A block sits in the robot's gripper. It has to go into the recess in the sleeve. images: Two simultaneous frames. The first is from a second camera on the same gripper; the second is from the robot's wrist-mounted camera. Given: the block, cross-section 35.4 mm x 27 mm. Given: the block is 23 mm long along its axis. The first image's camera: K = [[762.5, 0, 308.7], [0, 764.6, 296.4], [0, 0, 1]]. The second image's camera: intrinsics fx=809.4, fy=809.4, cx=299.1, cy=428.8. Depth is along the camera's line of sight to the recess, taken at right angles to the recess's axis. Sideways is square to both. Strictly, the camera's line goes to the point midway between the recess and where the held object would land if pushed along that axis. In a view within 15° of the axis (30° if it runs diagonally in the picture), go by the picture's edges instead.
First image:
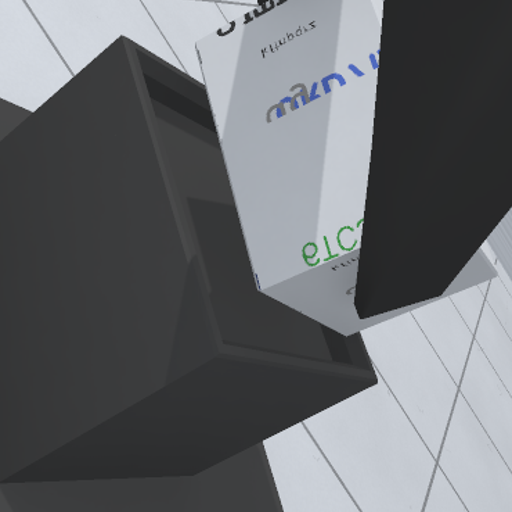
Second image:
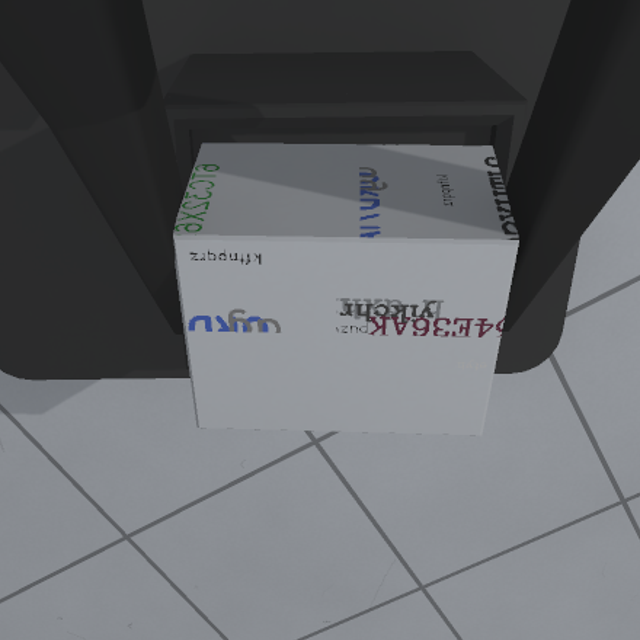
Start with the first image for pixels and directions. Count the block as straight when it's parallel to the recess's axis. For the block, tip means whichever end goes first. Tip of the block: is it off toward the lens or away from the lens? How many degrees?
Toward the lens, 6°

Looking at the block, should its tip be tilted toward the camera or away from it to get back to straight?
away

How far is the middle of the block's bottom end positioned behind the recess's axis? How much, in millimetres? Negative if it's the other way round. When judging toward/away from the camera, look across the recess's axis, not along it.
-2.3

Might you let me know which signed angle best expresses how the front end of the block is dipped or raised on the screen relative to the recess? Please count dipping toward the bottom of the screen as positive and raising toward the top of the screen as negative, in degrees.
-8°

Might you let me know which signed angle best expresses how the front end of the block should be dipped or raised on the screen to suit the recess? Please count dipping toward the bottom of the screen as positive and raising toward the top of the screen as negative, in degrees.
+8°

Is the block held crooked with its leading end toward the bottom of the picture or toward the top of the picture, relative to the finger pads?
Up

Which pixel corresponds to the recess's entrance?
(260, 219)

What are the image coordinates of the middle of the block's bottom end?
(272, 198)

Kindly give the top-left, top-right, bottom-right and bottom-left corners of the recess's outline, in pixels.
(146, 62), (281, 142), (362, 360), (228, 332)

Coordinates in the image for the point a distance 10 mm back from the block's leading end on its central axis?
(338, 167)

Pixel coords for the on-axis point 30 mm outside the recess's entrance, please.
(443, 98)

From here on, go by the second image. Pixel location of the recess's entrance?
(341, 248)

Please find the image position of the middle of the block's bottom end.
(343, 241)

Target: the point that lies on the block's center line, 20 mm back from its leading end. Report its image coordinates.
(341, 329)

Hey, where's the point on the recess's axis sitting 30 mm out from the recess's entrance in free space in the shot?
(356, 350)

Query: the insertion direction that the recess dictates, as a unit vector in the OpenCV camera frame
[-0.01, -0.55, 0.83]

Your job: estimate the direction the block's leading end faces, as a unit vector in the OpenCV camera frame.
[0.05, -0.68, 0.73]

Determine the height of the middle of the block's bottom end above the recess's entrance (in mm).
4.3 mm

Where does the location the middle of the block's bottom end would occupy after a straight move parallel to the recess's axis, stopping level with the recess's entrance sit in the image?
(341, 230)

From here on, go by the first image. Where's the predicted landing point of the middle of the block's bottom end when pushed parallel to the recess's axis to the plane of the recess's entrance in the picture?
(248, 214)

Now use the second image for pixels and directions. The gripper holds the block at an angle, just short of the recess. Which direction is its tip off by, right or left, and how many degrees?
Right, 5 degrees
